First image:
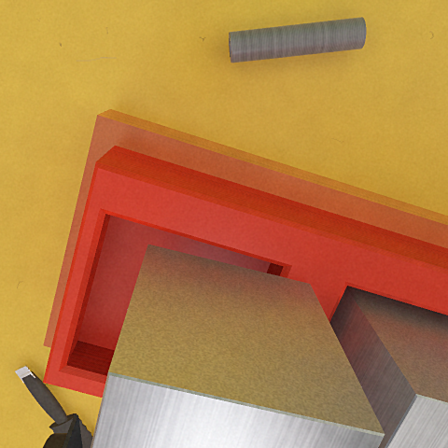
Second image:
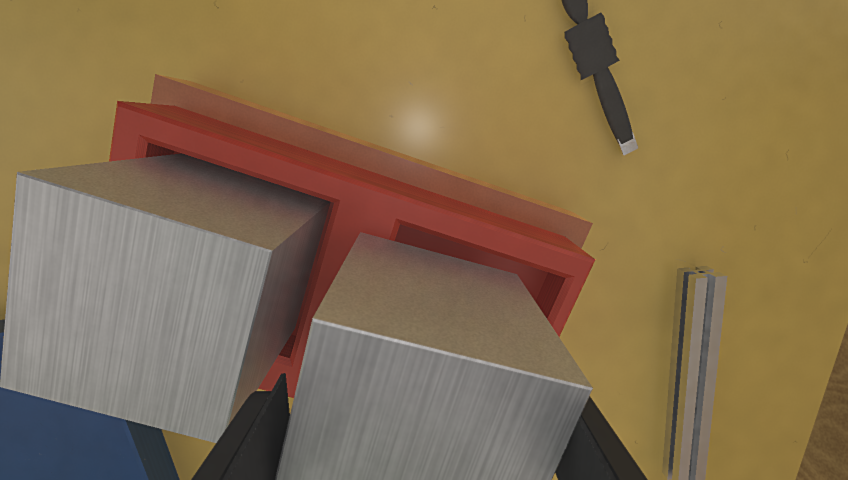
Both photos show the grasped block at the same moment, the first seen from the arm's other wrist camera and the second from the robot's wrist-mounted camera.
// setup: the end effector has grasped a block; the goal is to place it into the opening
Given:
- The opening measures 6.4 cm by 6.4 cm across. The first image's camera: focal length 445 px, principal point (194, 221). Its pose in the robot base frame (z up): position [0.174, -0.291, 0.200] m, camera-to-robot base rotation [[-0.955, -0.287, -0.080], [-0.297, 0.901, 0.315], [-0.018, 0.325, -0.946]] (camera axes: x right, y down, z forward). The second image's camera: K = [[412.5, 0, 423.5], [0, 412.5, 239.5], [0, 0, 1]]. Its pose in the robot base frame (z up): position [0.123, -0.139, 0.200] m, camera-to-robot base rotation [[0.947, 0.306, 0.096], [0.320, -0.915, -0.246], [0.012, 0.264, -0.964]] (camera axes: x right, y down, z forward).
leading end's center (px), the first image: (208, 333)
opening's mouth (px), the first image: (169, 321)
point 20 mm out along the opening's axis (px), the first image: (165, 354)
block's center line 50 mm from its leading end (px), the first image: (210, 445)
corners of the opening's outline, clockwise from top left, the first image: (104, 215), (284, 268), (225, 411), (64, 368)
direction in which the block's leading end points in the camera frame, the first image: [0.02, -0.32, 0.95]
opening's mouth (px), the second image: (455, 330)
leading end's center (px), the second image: (417, 324)
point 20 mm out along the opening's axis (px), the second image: (460, 359)
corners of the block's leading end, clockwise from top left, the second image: (360, 231), (516, 273), (468, 406), (325, 372)
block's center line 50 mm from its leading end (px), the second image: (417, 417)
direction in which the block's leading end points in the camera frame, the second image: [-0.01, -0.26, 0.96]
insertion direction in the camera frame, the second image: [-0.01, -0.26, 0.96]
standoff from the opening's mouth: 2 mm
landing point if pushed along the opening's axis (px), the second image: (417, 321)
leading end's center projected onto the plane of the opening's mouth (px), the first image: (208, 329)
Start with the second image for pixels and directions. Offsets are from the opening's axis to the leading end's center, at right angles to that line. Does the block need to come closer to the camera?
No.
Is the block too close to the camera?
Yes.
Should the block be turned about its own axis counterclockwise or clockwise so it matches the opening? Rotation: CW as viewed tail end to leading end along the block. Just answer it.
clockwise
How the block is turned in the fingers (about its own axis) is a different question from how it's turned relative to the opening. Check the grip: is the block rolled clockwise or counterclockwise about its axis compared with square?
clockwise
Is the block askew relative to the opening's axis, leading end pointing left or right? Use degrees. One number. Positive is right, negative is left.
0
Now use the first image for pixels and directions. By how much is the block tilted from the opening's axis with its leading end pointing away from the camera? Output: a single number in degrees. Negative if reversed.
0
